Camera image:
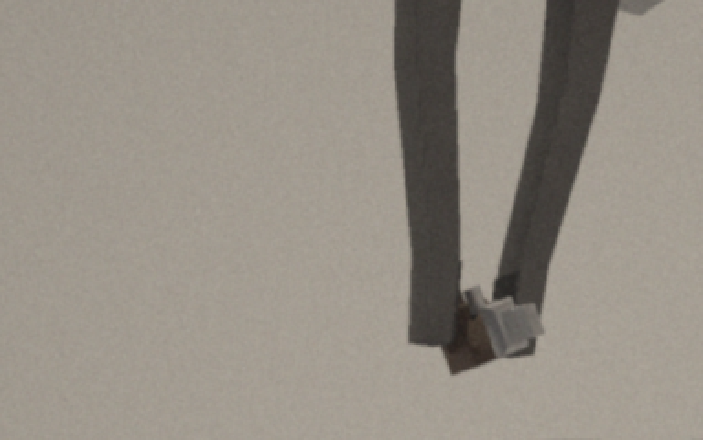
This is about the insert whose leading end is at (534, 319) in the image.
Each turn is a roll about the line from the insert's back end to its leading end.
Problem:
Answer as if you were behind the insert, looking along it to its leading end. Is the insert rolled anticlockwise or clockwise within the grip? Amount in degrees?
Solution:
Clockwise, 28°
